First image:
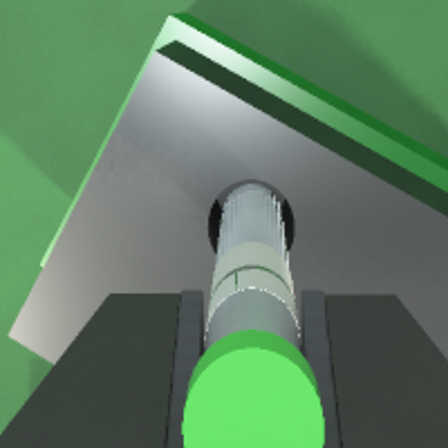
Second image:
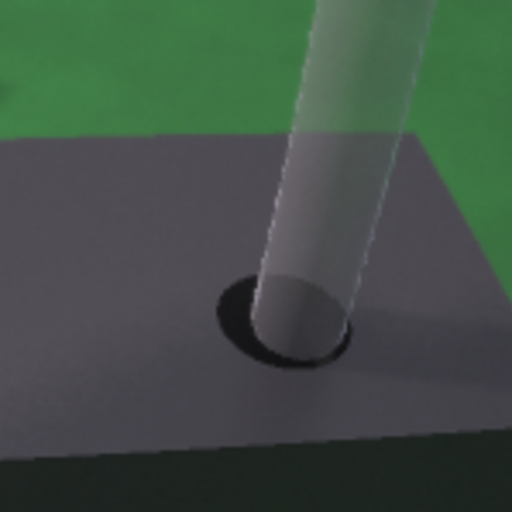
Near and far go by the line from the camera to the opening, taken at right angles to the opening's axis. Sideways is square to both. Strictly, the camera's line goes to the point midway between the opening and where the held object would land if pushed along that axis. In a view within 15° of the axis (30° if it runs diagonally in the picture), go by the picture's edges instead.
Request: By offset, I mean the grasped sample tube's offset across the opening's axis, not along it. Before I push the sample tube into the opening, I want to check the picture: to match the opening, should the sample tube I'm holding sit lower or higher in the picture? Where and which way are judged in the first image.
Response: lower

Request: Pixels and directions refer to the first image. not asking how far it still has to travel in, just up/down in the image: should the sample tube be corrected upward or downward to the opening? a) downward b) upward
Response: a

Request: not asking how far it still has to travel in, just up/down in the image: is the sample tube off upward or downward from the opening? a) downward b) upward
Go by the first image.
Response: b
